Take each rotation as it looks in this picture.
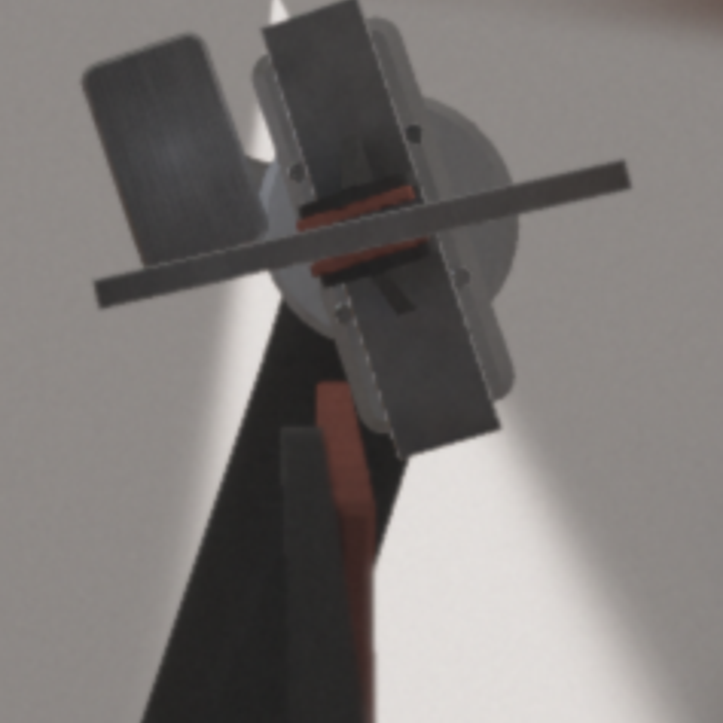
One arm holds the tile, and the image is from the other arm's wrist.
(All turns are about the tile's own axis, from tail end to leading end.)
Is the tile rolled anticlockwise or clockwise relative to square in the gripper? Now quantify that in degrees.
clockwise, 5°
